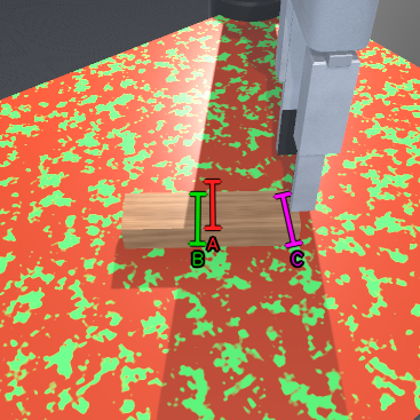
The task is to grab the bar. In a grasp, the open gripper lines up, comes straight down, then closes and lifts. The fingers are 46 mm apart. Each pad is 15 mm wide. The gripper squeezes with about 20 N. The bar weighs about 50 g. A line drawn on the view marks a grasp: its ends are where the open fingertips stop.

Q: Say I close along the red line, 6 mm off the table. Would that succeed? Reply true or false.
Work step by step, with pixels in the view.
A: Open fingertips: (212, 181) and (212, 228)
Way in: a finger hits the bar at (223, 214).
Answer: false
